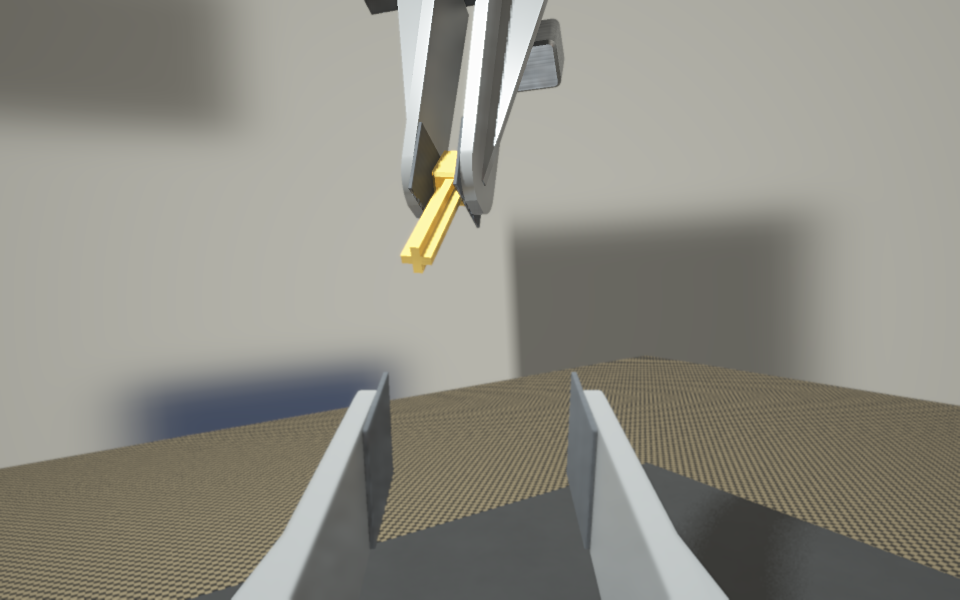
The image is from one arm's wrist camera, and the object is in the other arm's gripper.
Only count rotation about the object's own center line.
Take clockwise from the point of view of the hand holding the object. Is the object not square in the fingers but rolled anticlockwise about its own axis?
Yes

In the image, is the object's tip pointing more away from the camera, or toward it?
Toward
